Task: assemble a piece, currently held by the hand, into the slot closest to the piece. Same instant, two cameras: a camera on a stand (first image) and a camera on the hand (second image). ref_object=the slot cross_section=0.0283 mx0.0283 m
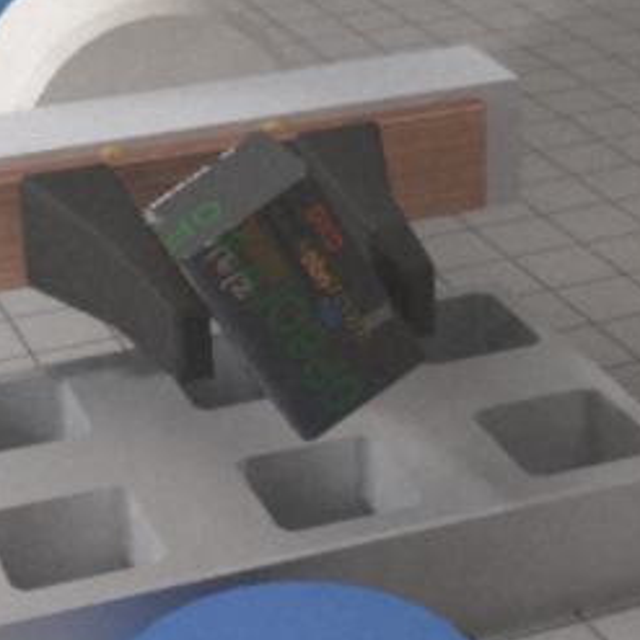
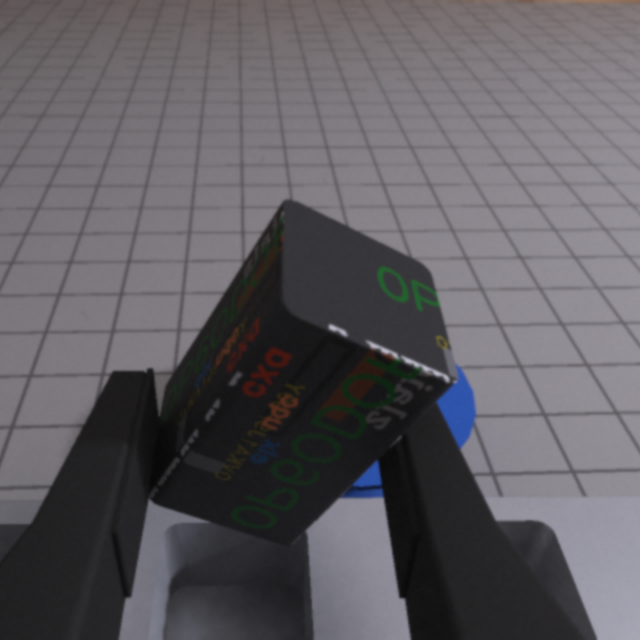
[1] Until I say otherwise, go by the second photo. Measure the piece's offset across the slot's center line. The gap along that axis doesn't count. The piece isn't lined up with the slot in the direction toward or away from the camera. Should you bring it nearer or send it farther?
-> Nearer
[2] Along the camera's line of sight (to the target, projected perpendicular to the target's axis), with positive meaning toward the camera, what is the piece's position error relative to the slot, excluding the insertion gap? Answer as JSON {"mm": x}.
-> {"mm": -7}
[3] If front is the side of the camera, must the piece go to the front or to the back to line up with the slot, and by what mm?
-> To the front, 7 mm.
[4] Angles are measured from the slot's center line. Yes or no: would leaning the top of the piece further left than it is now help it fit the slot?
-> yes
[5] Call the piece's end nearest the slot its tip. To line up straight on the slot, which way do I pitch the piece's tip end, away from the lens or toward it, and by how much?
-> Toward the lens, 6°
